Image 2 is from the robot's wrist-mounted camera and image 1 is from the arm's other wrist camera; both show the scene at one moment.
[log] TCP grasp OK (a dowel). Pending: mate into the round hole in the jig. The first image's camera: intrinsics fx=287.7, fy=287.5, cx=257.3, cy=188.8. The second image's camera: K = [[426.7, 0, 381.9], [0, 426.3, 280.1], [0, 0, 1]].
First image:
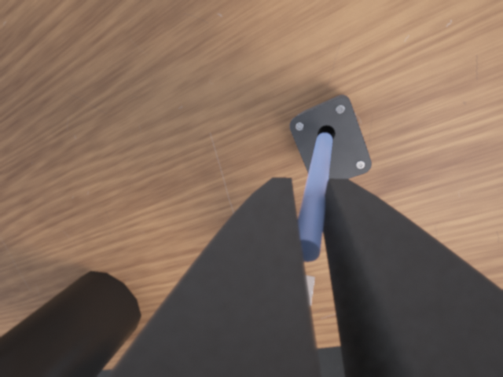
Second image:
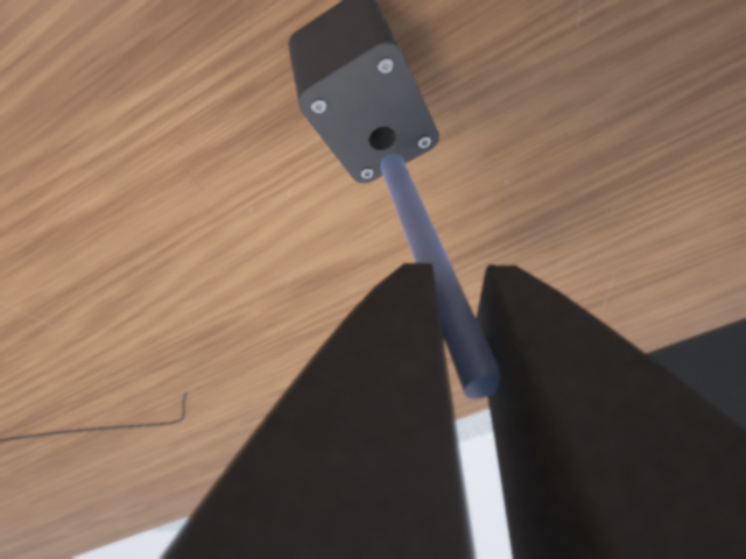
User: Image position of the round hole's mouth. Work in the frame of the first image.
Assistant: [326, 133]
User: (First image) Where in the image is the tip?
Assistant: [324, 140]
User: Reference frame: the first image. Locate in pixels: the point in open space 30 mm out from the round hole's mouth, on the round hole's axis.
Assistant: [322, 145]
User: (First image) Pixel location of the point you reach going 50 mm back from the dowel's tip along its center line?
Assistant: [315, 194]
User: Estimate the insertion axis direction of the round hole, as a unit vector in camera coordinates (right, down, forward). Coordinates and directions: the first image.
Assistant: [0.28, -0.34, 0.90]
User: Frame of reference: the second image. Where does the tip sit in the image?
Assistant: [392, 165]
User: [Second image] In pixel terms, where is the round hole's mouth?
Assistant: [382, 138]
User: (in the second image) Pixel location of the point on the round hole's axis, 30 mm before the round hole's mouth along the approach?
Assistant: [405, 204]
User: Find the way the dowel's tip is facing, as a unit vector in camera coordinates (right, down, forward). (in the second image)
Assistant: [-0.19, -0.69, 0.70]
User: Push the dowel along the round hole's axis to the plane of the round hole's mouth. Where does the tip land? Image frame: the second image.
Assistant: [382, 136]
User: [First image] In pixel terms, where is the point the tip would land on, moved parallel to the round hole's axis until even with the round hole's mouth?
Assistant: [326, 135]
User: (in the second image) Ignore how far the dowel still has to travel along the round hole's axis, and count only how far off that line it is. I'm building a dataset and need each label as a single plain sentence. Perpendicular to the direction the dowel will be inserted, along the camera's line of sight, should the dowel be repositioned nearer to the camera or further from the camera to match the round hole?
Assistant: It should be repositioned further from the camera.
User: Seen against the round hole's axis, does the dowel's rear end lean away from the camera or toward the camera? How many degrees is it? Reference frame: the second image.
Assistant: toward, 10°
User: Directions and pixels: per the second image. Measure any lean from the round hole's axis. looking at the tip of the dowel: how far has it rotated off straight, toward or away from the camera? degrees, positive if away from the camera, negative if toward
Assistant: +10°
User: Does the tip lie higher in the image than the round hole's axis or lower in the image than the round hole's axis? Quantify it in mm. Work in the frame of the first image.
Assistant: lower, 0.8 mm
